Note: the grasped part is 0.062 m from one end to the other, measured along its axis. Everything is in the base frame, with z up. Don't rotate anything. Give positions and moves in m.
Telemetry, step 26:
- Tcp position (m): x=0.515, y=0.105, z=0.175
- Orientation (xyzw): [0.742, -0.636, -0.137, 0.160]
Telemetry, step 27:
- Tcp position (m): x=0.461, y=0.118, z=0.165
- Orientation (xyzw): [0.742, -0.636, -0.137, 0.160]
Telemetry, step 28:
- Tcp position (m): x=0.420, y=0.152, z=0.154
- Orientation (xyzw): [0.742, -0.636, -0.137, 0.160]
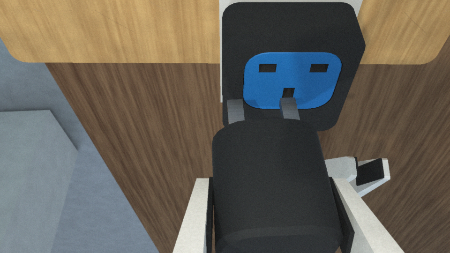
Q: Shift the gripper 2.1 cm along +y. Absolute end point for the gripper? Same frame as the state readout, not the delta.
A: x=0.420, y=0.173, z=0.154
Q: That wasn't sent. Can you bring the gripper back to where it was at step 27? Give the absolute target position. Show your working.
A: Now at x=0.420, y=0.152, z=0.154
Move by x=0.041, y=-0.034, z=0.011
x: 0.420 + 0.041 = 0.461
y: 0.152 - 0.034 = 0.118
z: 0.154 + 0.011 = 0.165
So: x=0.461, y=0.118, z=0.165
